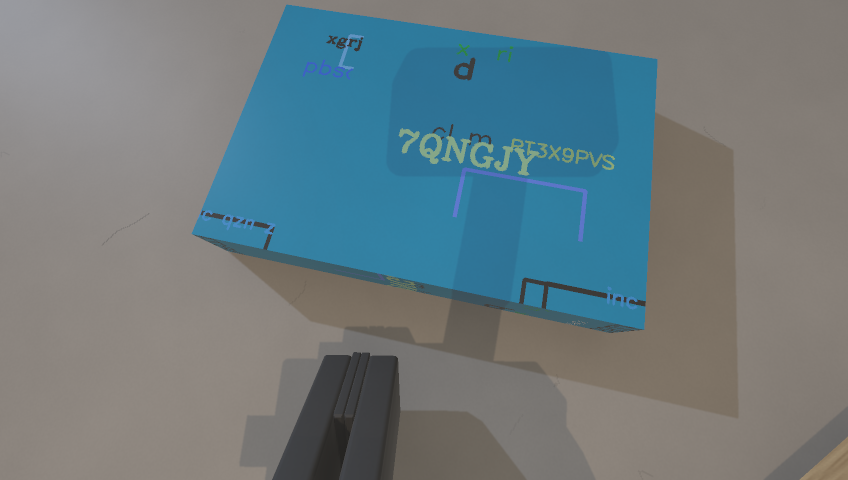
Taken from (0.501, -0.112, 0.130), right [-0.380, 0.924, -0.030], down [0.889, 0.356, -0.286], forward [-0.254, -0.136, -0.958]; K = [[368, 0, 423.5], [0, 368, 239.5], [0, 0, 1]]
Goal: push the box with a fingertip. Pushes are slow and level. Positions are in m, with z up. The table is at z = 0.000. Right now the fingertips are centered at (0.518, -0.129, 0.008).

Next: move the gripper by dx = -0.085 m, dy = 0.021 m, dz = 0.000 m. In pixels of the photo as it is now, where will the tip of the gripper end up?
(515, 174)

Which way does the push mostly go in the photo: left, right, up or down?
up

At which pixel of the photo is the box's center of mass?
(437, 157)

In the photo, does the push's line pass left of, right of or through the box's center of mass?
Right of it

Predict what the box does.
It slides, and turns counterclockwise by about 35° (seen from above).

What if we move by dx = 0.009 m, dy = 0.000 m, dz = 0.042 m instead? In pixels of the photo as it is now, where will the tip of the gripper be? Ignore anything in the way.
(307, 441)

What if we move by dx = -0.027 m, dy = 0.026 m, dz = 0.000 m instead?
(471, 330)

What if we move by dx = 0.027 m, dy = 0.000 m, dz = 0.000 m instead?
(325, 472)
